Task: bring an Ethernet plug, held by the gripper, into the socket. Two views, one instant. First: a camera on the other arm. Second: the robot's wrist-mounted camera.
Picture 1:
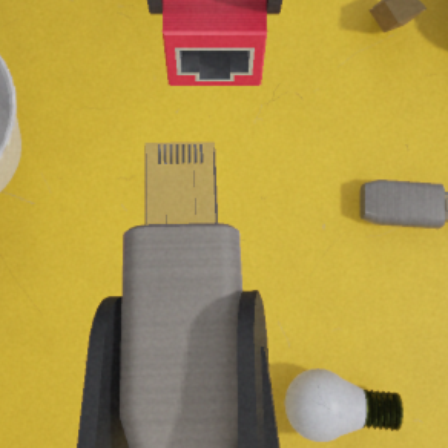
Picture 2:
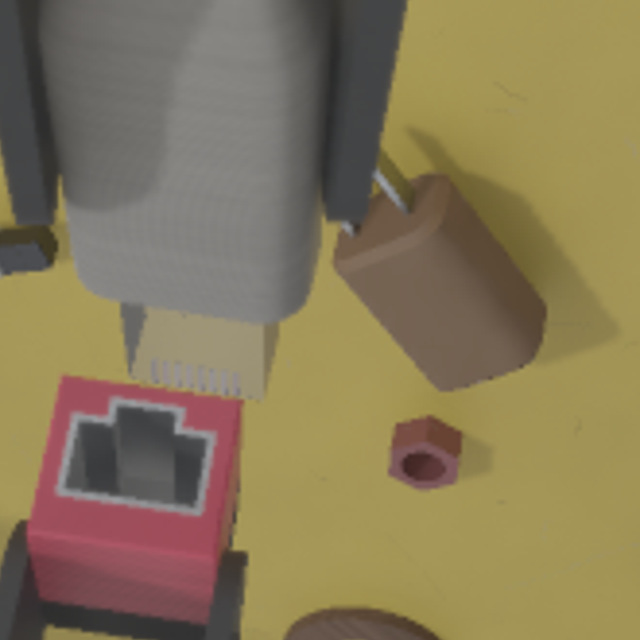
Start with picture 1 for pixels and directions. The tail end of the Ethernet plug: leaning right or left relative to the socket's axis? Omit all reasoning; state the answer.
right

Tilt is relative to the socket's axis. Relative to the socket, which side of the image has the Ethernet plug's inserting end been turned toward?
Left

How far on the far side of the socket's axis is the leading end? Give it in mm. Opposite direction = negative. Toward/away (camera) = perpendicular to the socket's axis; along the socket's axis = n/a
2.9

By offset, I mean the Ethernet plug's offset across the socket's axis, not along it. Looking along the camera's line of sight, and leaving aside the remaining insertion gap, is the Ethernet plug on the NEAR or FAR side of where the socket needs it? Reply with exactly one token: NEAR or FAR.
FAR

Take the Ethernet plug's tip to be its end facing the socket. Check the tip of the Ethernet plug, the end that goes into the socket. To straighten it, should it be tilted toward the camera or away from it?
Away from it

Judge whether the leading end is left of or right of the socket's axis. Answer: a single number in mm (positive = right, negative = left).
-5.9

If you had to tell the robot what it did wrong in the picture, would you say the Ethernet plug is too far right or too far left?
I'd say it's too far left.
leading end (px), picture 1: (179, 149)
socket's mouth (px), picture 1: (214, 61)
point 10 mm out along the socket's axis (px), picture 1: (214, 110)
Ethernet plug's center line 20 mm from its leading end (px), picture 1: (182, 264)
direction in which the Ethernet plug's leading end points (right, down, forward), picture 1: [-0.04, -0.90, 0.43]
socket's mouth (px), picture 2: (136, 463)
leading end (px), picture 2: (204, 359)
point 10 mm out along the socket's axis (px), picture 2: (132, 411)
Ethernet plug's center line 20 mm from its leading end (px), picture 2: (196, 214)
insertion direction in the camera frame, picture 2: [0.01, 0.40, 0.92]
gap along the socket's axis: 16.1 mm
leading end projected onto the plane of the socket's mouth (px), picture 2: (204, 446)
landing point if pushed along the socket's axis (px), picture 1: (182, 70)

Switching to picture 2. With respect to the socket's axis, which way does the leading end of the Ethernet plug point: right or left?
right
